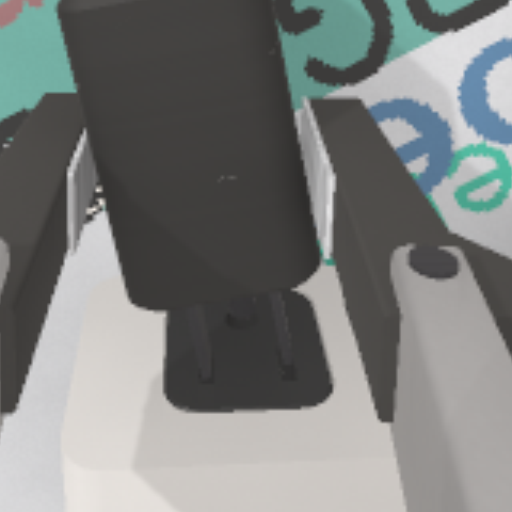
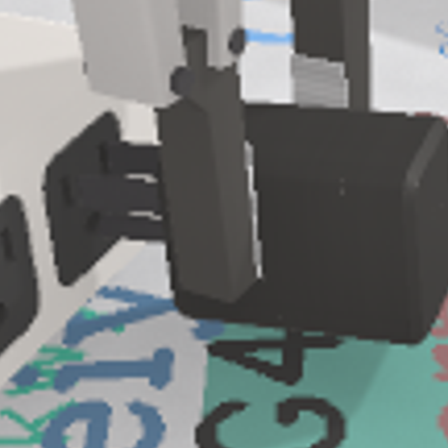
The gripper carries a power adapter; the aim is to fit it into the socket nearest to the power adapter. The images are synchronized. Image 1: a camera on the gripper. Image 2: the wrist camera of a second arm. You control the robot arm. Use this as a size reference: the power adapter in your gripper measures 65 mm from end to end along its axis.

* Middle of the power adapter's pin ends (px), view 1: (245, 334)
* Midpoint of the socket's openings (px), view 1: (244, 342)
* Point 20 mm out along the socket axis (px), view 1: (241, 231)
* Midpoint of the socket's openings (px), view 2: (89, 199)
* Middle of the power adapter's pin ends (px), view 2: (98, 197)
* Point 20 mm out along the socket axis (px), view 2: (180, 220)
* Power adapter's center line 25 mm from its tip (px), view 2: (223, 209)
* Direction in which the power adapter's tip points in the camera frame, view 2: [-0.93, -0.08, 0.36]
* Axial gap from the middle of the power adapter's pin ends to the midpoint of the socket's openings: 0.23 cm
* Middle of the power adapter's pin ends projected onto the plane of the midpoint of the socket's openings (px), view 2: (88, 194)
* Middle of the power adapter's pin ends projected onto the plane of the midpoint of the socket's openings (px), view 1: (245, 347)
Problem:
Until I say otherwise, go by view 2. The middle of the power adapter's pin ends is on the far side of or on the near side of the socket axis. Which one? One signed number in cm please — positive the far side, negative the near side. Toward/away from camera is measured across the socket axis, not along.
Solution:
-0.08
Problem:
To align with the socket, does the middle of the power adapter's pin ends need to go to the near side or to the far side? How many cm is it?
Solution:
0.08 cm to the far side
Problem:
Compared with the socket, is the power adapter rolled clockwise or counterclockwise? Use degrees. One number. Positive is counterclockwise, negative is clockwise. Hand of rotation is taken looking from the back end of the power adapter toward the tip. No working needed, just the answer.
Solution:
-2
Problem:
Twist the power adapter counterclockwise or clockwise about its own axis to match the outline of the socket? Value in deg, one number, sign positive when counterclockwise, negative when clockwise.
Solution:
2
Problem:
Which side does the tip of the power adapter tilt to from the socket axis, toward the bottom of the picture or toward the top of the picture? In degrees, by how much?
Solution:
6° down
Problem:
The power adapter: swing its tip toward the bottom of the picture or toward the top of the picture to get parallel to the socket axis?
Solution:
Up
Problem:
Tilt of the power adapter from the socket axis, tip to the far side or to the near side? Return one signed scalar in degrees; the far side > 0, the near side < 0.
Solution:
-7
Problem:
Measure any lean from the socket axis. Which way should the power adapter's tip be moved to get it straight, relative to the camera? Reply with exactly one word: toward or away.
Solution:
away
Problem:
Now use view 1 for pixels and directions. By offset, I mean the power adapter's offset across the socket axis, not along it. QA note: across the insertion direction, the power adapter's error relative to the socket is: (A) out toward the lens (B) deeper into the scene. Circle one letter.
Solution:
A
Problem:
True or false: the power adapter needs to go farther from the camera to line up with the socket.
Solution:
True
